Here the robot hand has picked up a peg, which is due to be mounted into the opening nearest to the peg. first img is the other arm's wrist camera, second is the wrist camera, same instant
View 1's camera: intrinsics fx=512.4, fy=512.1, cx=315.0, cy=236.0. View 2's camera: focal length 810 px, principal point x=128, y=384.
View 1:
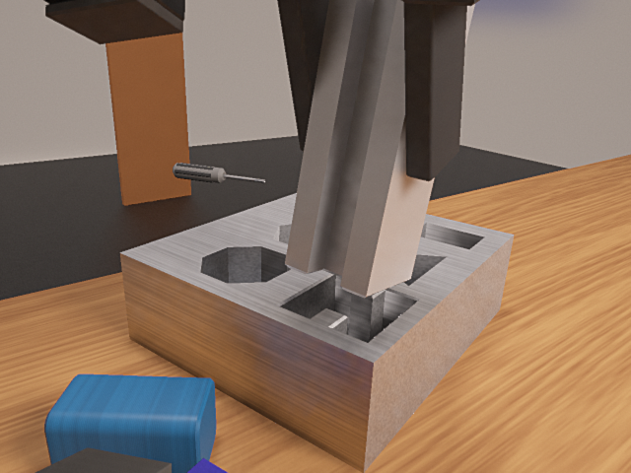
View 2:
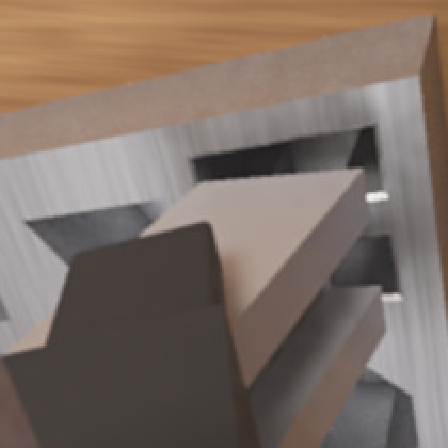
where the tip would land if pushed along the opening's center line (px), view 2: x=306, y=226
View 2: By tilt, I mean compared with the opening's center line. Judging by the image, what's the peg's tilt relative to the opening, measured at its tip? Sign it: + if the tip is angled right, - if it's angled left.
10°
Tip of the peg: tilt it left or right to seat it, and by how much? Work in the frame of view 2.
Left by 10°
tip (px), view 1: x=348, y=274
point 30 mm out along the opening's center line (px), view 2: x=263, y=302
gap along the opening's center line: 12.0 mm
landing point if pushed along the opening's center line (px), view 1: x=346, y=304
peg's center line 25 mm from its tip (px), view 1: x=362, y=206
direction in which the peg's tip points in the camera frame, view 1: [-0.17, 0.95, 0.24]
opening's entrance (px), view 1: x=349, y=301
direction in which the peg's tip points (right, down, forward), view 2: [0.51, -0.56, 0.65]
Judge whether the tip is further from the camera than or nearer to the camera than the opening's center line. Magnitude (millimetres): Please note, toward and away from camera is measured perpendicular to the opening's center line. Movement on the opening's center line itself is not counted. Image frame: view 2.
1.4 mm nearer
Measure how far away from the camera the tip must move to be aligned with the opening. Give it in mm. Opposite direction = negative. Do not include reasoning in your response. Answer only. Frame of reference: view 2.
1.4
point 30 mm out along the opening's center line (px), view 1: x=355, y=225
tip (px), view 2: x=294, y=253
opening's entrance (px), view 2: x=295, y=228
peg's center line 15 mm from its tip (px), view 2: x=264, y=290
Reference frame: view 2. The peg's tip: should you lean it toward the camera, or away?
away
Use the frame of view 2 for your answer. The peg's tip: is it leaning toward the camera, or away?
toward
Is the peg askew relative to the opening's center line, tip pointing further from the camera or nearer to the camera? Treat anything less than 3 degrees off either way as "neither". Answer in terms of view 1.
nearer
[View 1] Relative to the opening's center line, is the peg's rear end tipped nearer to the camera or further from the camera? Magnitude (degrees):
8 degrees further
